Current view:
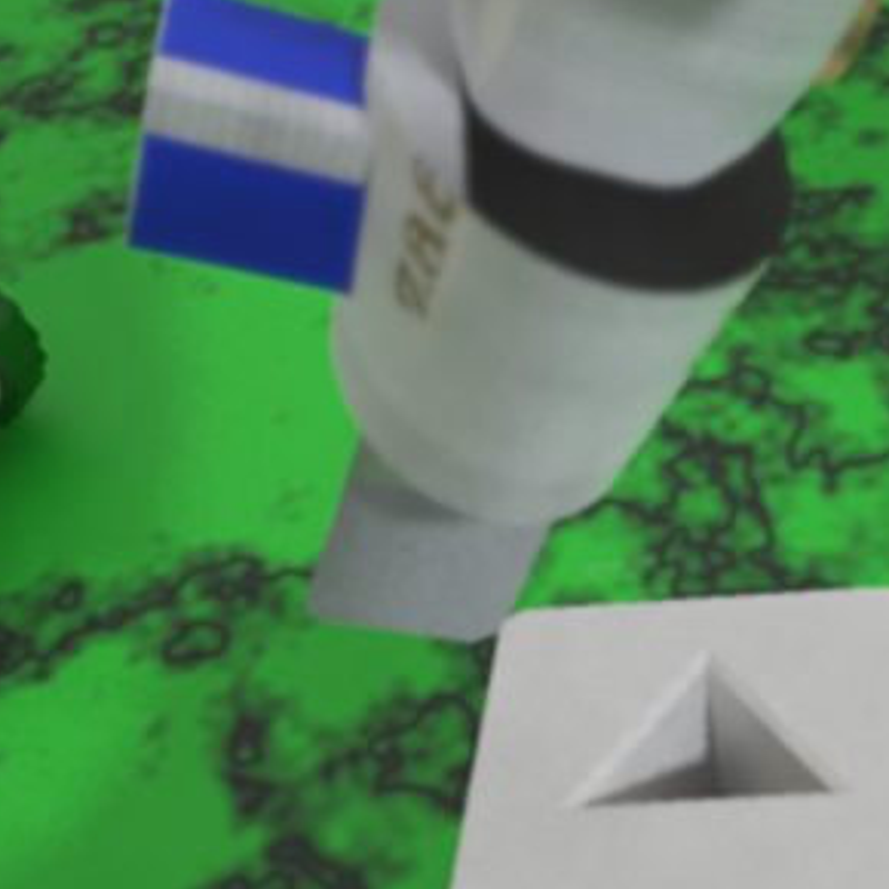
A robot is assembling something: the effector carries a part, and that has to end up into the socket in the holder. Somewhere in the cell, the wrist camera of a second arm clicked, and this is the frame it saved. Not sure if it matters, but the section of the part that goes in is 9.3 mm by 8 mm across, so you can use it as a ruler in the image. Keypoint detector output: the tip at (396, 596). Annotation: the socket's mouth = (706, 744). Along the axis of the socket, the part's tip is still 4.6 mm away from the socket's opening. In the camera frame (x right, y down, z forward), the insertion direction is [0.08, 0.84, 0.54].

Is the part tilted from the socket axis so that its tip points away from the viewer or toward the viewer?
away

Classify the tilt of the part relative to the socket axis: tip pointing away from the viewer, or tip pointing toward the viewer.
away

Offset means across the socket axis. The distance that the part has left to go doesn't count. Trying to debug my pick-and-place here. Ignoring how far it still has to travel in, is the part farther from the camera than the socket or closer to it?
Farther

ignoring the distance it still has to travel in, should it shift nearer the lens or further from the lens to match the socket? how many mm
nearer the lens, 9.5 mm

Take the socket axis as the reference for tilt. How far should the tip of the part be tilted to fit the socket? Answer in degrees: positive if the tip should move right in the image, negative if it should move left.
+23.5°

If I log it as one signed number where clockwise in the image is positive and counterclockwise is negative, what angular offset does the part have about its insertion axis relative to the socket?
-10.0°
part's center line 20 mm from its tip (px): (517, 283)
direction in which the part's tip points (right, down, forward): [-0.37, 0.64, 0.67]
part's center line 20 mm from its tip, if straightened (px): (305, 200)
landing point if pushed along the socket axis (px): (413, 671)
